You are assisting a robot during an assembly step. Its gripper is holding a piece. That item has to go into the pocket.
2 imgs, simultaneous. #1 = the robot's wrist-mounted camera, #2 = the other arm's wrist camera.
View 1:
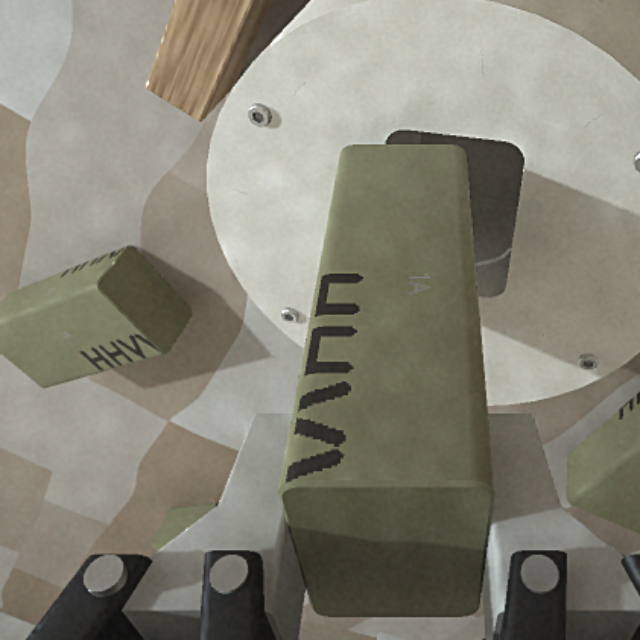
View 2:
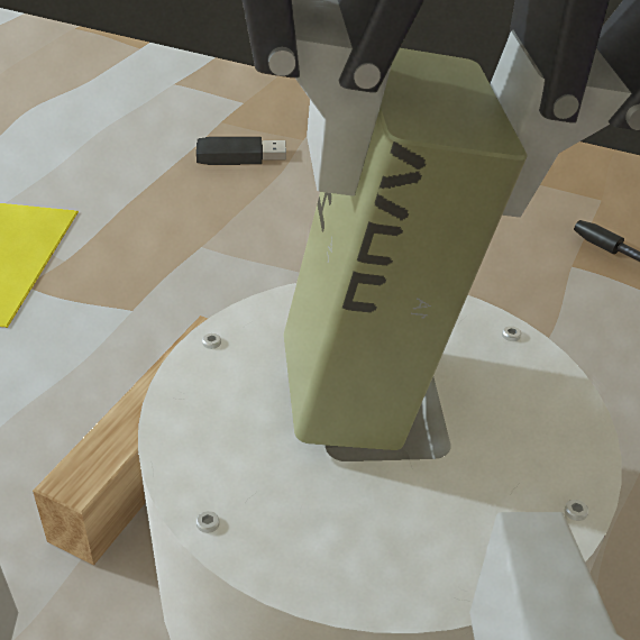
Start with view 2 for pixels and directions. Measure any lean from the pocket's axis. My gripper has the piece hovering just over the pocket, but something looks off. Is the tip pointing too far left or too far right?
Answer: Too far left.
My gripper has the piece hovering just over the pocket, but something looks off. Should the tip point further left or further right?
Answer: Further right.
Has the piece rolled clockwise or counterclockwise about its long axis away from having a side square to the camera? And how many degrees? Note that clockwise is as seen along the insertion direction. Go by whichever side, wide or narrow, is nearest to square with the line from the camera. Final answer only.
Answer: counterclockwise, 20°
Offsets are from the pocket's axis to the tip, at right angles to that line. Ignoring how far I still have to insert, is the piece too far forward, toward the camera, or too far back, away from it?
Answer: It's too far forward.
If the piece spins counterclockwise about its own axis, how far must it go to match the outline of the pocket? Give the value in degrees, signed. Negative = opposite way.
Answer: -2
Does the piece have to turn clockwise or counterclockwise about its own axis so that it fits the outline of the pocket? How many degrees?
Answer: clockwise, 2°
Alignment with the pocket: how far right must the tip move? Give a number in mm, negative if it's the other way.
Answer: +10
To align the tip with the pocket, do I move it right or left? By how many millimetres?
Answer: right, 10 mm
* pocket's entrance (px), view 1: [449, 221]
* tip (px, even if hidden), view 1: [404, 221]
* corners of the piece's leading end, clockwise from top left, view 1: [341, 145], [464, 145], [458, 285], [355, 285]
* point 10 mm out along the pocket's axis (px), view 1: [442, 246]
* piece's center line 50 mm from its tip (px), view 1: [398, 390]
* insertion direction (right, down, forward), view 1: [0.18, -0.66, 0.73]
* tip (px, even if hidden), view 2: [340, 387]
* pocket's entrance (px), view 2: [378, 394]
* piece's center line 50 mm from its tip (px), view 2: [394, 226]
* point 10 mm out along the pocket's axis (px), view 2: [382, 366]
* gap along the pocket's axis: 3 mm
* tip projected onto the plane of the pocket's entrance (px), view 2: [339, 395]
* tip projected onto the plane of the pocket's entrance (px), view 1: [407, 214]
